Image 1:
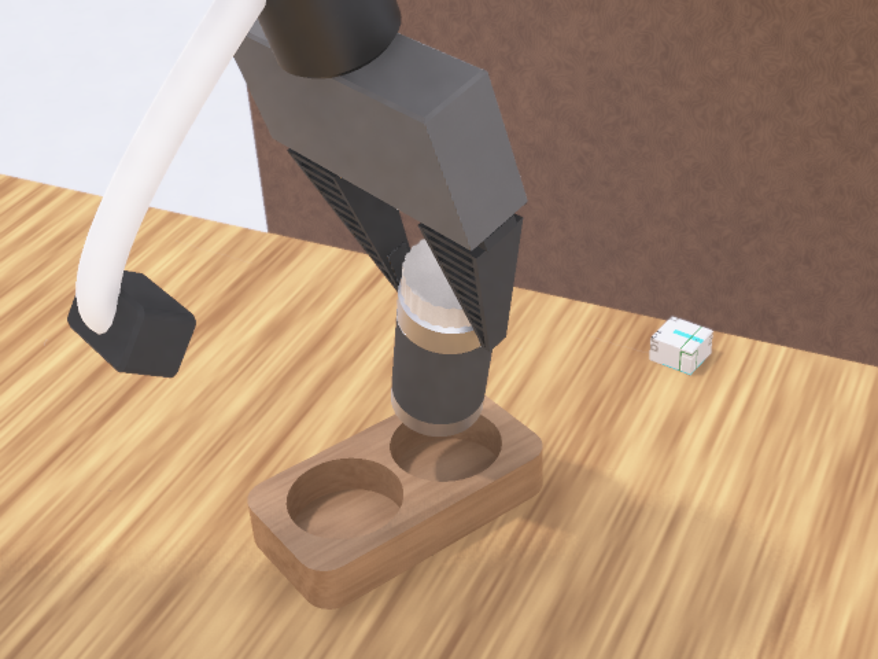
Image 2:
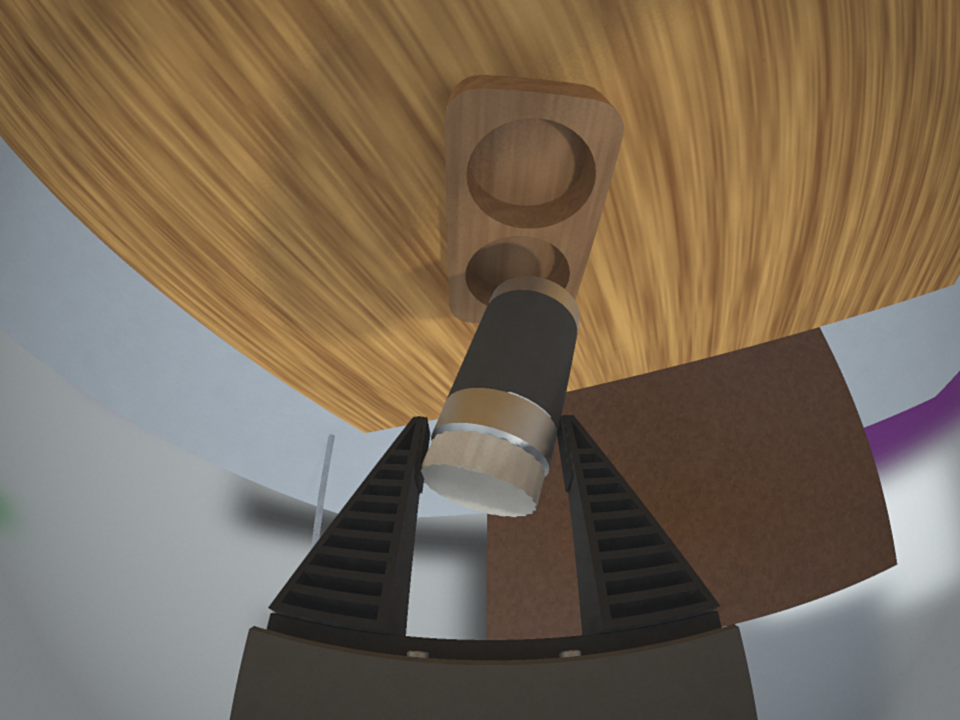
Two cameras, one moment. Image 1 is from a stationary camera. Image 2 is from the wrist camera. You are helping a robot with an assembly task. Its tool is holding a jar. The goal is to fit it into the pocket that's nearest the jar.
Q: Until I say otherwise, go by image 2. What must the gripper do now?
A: Swing the jar's rear end 16 degrees to the right and 8 degrees away from the viewer, pivoting on its leading end. Move the jar 6.8 mm to the left. Then slide it straight in.

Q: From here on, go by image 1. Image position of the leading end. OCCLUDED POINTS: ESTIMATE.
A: [437, 400]

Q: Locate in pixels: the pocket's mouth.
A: [445, 443]

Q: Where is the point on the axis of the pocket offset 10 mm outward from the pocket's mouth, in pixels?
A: [444, 426]

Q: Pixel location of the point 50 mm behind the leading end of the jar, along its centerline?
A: [445, 332]

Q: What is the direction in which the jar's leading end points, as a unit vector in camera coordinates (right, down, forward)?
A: [-0.07, 0.62, 0.78]

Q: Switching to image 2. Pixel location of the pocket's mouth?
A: [517, 277]

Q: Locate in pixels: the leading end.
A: [535, 310]

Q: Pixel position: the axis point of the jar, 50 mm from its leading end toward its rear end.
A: [508, 396]

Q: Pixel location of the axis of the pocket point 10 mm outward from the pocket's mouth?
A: [518, 291]

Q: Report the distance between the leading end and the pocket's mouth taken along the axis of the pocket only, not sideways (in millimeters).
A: 20.2 mm

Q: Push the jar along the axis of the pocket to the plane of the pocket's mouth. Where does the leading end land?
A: [531, 280]

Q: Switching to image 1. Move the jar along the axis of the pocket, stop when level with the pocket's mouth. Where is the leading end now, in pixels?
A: [439, 434]

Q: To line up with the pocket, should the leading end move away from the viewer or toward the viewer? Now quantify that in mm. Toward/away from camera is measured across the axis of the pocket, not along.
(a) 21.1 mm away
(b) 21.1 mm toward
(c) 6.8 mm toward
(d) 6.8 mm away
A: c

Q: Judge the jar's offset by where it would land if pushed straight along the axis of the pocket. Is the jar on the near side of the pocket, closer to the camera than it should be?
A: No
